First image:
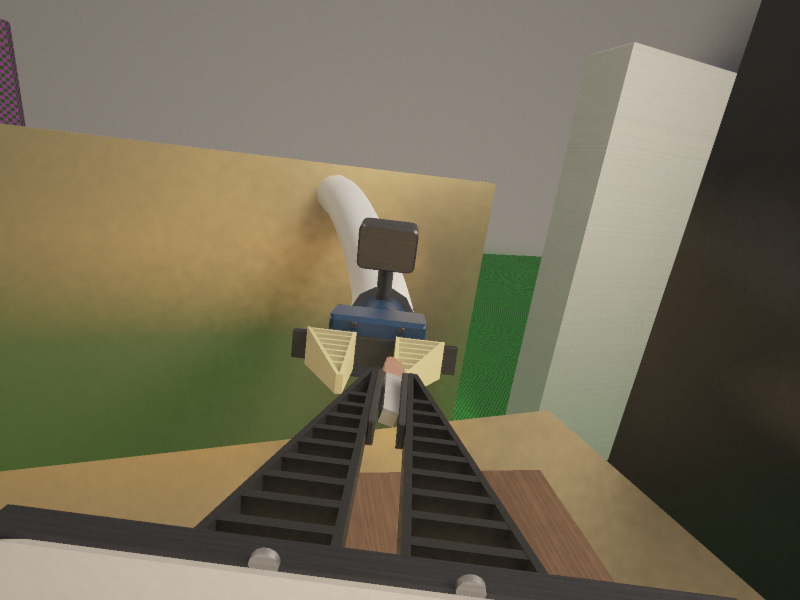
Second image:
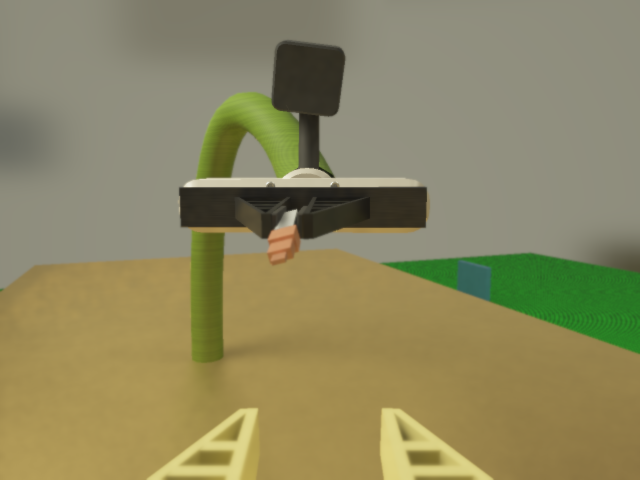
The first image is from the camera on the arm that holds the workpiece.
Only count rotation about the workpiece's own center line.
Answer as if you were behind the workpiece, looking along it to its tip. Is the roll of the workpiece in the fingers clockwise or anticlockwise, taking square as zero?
clockwise

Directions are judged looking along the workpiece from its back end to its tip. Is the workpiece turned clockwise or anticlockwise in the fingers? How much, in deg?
15 deg clockwise

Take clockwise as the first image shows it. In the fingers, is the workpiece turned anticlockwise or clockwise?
clockwise
